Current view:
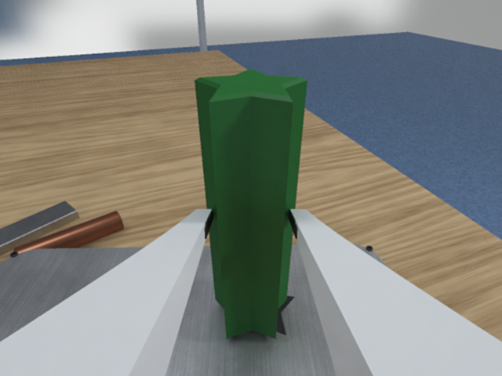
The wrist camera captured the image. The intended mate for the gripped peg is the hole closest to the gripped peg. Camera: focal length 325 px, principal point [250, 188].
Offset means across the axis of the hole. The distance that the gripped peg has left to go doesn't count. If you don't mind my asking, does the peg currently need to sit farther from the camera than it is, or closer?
farther

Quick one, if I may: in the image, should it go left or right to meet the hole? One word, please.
right
